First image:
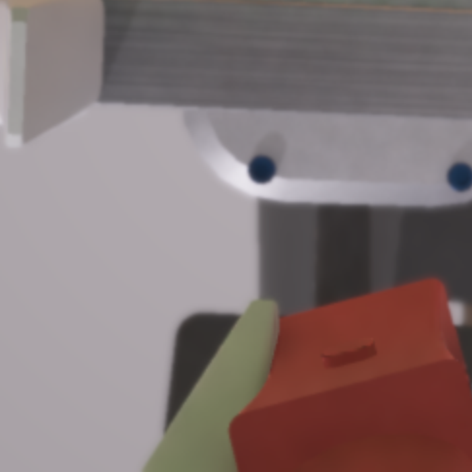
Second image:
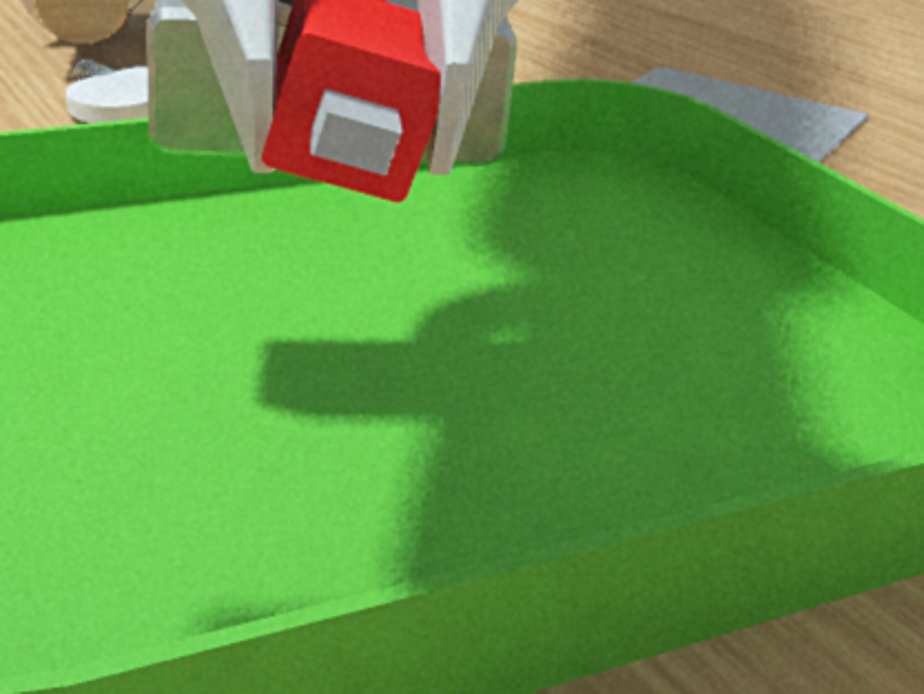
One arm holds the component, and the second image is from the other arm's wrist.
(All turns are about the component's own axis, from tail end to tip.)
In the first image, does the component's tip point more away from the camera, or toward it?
away
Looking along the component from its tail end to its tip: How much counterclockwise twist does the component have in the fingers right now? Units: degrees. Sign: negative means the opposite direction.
16
